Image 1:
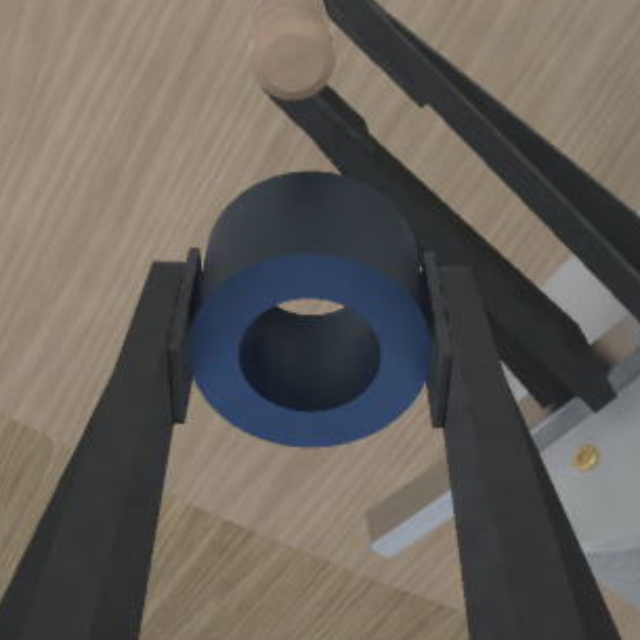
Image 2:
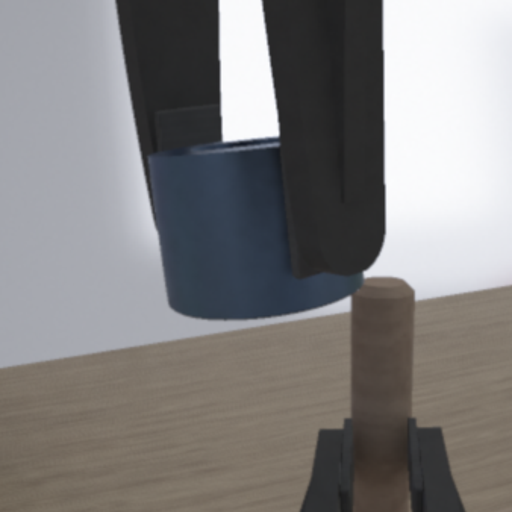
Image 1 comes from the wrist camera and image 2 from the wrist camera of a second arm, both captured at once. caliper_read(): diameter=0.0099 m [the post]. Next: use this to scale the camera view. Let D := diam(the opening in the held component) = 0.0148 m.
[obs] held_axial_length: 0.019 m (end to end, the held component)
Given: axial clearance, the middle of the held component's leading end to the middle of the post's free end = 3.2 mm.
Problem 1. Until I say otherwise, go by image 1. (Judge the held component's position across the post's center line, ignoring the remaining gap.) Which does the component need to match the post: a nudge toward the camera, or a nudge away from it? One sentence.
It needs a nudge toward the camera.
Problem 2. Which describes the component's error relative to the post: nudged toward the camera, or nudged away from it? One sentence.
It's nudged away from the camera.
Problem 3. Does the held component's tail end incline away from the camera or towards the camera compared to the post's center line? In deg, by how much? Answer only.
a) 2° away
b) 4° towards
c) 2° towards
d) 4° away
d
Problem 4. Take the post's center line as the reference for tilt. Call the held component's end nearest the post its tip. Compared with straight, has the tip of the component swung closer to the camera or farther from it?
closer
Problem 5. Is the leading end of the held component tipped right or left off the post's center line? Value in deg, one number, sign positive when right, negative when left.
3
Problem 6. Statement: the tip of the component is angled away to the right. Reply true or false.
true
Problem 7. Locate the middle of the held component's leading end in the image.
(311, 264)
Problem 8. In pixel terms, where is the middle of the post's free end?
(293, 62)
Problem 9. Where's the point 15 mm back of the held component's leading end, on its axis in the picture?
(310, 336)
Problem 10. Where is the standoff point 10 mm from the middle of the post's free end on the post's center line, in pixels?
(296, 88)
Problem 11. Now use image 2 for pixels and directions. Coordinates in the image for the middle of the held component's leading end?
(266, 290)
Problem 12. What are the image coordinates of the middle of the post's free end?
(383, 281)
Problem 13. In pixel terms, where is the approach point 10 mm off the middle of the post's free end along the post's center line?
(384, 216)
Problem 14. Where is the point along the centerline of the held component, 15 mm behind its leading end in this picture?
(253, 173)
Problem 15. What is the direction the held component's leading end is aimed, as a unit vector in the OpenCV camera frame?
[0.07, 0.96, 0.27]
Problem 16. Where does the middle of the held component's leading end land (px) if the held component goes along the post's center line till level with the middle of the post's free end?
(266, 314)
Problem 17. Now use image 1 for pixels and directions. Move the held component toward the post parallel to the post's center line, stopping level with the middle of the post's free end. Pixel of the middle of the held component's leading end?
(310, 252)
